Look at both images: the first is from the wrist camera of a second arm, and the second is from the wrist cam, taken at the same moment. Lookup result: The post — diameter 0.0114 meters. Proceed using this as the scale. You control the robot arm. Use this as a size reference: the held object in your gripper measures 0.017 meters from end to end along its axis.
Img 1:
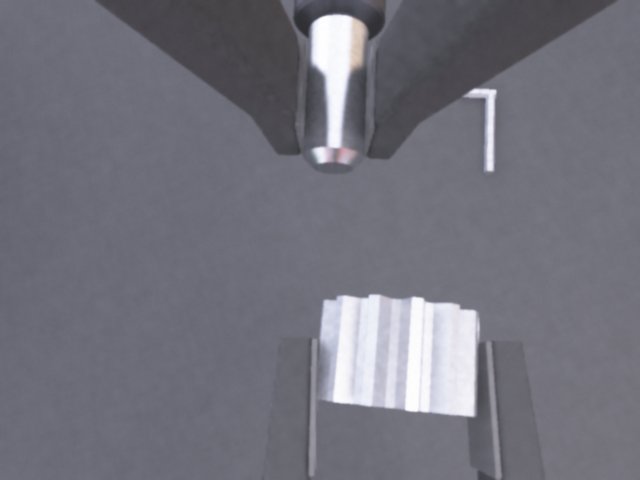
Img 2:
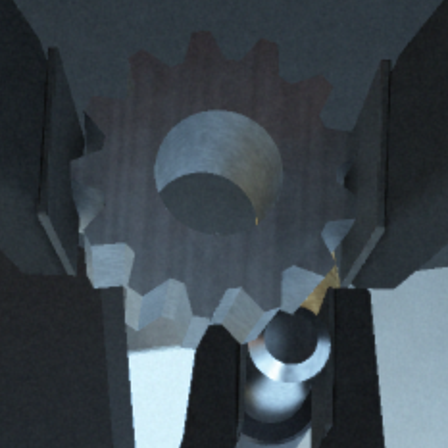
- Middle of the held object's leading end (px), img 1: (399, 310)
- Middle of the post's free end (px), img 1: (333, 168)
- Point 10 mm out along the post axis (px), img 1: (330, 221)
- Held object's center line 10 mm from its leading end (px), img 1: (395, 366)
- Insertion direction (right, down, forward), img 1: [0.04, -0.98, 0.17]
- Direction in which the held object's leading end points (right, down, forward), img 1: [0.10, -0.95, 0.29]
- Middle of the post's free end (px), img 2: (291, 338)
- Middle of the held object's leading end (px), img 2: (202, 225)
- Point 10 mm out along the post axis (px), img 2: (300, 314)
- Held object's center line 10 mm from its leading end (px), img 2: (211, 196)
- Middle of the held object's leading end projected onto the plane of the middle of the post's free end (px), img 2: (195, 301)
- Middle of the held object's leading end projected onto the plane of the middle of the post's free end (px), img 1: (401, 178)
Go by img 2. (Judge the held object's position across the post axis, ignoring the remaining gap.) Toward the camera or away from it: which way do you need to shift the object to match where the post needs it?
Toward
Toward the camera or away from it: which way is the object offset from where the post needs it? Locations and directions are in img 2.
Away
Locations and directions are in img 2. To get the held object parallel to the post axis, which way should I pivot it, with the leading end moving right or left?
Right
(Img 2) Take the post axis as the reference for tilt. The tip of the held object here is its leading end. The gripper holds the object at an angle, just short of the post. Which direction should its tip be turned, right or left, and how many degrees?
Right, 5 degrees
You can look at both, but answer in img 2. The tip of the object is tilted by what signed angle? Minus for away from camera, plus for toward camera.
-6°
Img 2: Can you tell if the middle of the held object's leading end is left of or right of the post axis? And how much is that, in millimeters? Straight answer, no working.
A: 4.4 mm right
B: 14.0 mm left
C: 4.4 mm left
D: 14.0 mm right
B
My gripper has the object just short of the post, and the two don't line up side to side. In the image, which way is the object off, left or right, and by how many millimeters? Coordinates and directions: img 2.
Left, 14.0 mm
